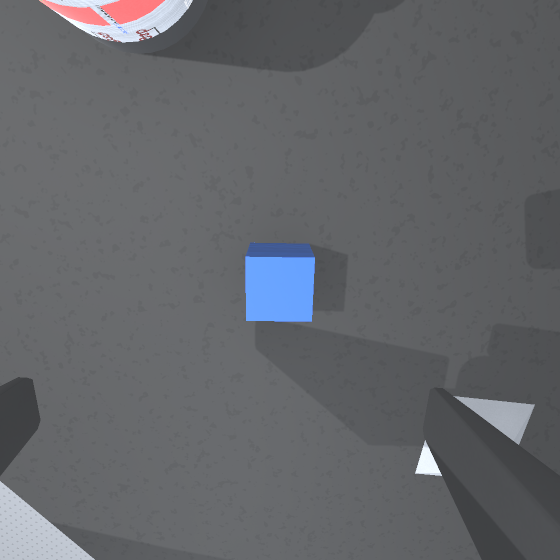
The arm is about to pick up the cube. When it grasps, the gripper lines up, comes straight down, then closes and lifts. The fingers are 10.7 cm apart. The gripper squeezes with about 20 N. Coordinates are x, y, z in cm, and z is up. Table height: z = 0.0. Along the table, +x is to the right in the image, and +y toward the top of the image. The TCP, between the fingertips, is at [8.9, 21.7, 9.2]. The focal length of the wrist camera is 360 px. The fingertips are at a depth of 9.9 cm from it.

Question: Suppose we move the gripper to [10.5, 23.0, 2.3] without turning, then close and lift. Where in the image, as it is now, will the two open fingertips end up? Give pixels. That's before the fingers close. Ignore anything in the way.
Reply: [164, 278] and [402, 285]

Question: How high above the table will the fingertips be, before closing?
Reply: 2.3 cm

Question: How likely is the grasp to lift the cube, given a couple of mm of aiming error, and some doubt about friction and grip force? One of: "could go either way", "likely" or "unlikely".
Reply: likely

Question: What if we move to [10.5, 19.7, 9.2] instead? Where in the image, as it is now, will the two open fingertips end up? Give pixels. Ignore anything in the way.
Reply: [106, 457] and [472, 465]

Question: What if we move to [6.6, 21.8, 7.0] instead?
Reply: [8, 355] and [331, 363]
